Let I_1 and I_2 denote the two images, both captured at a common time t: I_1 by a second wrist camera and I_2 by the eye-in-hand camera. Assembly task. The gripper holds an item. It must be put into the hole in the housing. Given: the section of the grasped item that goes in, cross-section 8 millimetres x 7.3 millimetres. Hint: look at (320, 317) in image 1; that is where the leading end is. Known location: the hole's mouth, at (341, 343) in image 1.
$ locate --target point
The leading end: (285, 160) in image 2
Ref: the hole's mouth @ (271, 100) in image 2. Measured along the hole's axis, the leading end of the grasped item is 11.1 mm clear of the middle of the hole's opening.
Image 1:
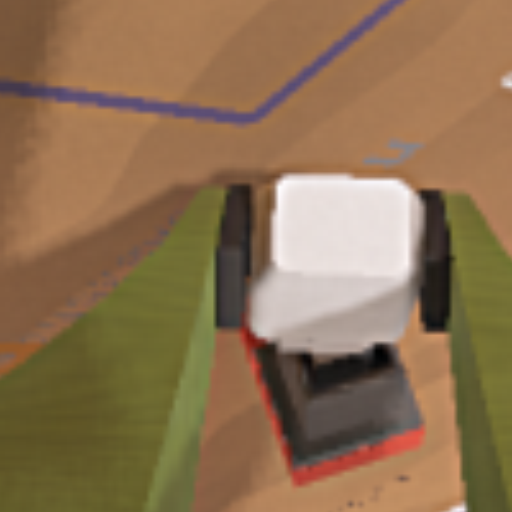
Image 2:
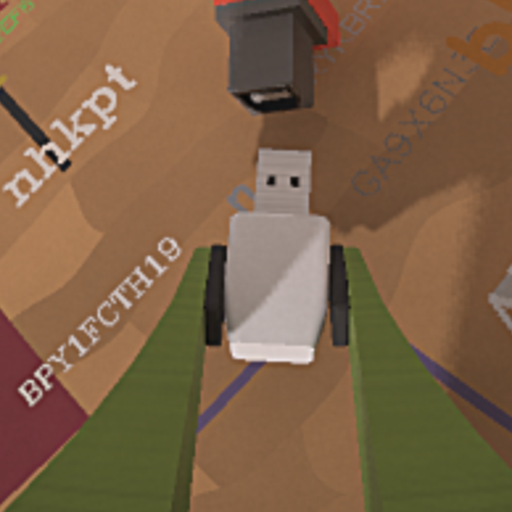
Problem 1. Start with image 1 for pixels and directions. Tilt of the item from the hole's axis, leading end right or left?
left

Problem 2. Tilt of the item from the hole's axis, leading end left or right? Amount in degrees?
left, 3 deg

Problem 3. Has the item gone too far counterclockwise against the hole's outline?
No

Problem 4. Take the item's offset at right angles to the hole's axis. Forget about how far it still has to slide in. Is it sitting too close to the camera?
Yes

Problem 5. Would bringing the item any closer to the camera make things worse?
Yes

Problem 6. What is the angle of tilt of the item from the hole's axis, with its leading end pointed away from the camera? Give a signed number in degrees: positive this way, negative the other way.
7

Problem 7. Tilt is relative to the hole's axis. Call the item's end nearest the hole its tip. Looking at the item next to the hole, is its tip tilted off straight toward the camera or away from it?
Its tip is tilted off away from the camera.
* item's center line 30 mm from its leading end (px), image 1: (340, 233)
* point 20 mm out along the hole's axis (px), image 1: (345, 272)
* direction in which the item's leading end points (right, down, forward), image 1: [-0.08, 0.28, 0.96]
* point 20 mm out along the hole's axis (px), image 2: (269, 214)
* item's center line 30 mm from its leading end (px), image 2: (273, 337)
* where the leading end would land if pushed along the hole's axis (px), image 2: (285, 97)
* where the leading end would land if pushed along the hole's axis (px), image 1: (318, 354)
